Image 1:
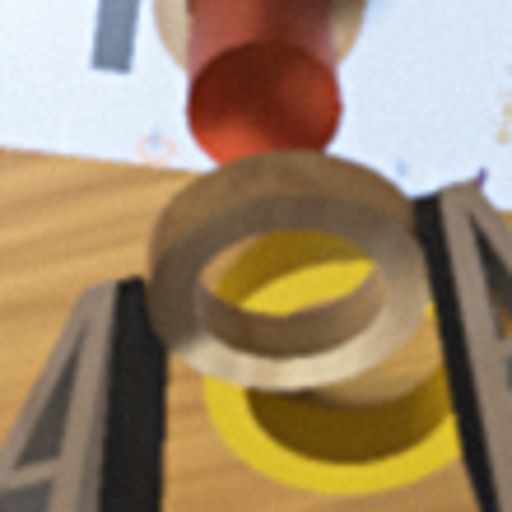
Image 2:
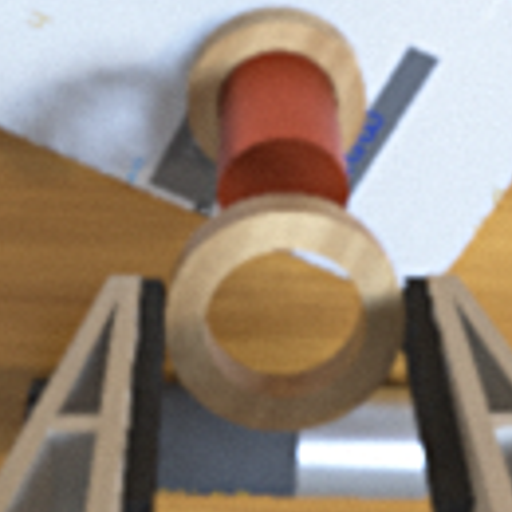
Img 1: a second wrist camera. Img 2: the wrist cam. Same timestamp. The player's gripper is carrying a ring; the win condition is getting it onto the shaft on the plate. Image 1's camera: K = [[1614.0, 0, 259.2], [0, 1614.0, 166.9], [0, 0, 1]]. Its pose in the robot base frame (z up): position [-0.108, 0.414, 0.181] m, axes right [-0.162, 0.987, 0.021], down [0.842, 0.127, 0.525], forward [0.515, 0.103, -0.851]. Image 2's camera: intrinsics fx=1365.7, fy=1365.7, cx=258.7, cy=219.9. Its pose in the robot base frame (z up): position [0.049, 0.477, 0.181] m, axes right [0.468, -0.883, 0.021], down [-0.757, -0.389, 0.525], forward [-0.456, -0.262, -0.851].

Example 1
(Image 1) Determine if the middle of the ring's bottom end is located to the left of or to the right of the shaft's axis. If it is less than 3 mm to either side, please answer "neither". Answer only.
neither
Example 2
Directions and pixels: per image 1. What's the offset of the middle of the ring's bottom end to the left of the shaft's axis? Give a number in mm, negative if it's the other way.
-1
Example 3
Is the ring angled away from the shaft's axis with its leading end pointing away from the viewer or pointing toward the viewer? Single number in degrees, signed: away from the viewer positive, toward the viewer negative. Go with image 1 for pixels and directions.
-11
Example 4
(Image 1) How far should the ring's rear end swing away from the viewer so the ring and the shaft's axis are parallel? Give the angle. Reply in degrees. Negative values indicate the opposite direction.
-11
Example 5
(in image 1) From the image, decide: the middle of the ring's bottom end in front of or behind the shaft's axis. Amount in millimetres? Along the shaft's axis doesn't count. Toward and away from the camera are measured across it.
Behind, 1 mm
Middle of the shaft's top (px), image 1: [264, 110]
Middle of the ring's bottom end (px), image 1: [285, 250]
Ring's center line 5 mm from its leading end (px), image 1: [289, 290]
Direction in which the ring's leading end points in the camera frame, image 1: [-0.06, -0.68, 0.73]
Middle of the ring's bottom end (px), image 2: [282, 303]
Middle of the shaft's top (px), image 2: [283, 196]
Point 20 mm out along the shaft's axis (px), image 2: [290, 286]
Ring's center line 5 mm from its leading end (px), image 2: [285, 322]
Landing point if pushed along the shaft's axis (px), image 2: [274, 188]
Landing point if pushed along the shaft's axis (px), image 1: [277, 116]
